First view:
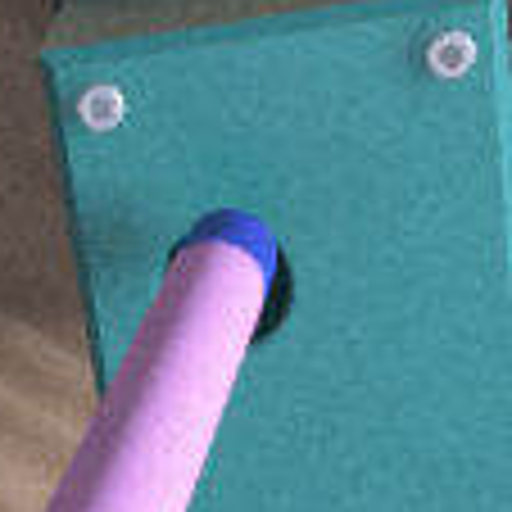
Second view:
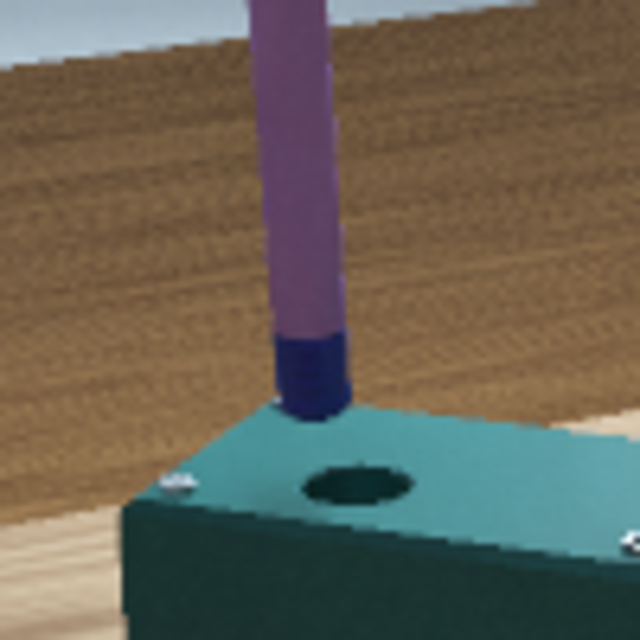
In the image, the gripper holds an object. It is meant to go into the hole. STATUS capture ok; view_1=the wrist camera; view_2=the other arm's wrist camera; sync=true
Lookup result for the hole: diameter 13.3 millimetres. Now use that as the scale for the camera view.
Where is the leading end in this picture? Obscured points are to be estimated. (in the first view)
(230, 252)

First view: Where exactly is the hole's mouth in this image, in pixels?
(223, 289)

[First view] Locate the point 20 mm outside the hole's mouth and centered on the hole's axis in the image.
(213, 357)

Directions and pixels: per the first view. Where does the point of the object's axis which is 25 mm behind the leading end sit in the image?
(190, 344)

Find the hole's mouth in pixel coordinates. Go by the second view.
(356, 485)

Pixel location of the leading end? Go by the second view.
(315, 410)

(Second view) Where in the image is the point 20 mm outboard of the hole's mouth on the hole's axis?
(352, 325)

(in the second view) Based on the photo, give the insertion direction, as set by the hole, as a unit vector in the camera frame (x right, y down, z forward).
[0.03, 0.90, 0.43]

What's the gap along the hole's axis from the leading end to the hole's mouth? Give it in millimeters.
8 mm

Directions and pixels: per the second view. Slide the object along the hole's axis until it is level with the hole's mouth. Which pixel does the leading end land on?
(316, 474)

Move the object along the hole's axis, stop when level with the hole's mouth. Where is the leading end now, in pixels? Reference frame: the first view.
(234, 227)

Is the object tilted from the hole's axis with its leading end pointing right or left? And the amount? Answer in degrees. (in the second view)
2.2° right

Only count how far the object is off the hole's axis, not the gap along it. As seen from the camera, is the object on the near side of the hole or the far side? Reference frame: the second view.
far

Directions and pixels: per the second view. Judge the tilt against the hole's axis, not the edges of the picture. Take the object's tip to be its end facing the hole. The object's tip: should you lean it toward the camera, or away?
toward

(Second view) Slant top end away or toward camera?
away
